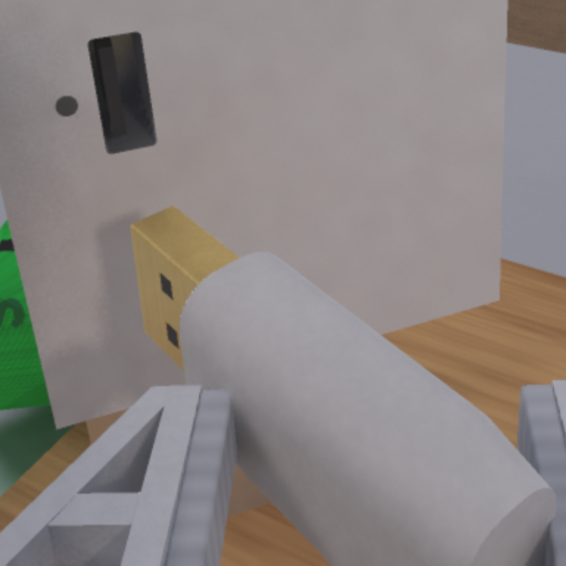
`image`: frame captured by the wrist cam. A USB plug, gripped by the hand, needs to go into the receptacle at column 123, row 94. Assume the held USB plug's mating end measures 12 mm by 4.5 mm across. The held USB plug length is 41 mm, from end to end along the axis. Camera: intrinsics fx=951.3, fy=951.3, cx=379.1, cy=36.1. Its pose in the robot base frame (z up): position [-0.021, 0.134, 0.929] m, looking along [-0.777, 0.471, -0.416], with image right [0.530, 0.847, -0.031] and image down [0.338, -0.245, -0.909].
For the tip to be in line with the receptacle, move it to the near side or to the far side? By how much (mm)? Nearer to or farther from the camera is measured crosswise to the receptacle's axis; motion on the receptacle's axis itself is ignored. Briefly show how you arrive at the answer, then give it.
Tip at (158, 268), receptacle at (123, 94)
Gap along the axis ≈ 11.9 mm
Pushed straight in, it lands at (139, 199)
Its miss has a component of 105.7 px to the far side
Scale that way ≈ 8.82 px/mm
Offset = 105.7 / 8.82 = 12.0 mm
So: 12.0 mm to the near side
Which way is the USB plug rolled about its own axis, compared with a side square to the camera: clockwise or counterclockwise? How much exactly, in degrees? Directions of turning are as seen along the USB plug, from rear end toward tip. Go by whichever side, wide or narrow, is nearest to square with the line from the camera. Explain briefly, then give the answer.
Across its tip, its midline runs from (136, 279) to (180, 258)
Square to the camera, that would run from (140, 288) to (175, 249)
So it's rolled about 31° clockwise
So: 31 degrees clockwise
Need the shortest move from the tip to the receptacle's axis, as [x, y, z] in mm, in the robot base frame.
[0.0, 0.1, 12.0]
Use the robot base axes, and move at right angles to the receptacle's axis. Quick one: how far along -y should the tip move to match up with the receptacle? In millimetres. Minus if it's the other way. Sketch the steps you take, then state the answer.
Move right ≈ 1.2 mm, along [0.19, 0.98, 0.09]
Move to the far side ≈ -12.0 mm, along [0.02, 0.09, -1.00]
y: 1.2 × 0.98 + -12.0 × 0.09 = 0.1 mm
So: -0.1
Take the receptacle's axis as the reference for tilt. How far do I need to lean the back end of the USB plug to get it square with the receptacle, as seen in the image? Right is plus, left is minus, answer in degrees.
-21°
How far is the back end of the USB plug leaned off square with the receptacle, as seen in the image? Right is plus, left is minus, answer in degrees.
21°
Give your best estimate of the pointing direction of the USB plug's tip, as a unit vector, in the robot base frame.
[-0.98, -0.18, 0.01]
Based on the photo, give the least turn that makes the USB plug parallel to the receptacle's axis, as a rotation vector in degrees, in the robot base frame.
[0, 0, -21]
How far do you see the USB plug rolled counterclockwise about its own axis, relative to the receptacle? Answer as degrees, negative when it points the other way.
-1
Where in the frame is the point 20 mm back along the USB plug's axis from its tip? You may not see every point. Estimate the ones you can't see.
(293, 390)
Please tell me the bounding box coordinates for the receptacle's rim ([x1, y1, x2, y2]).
[86, 30, 157, 155]
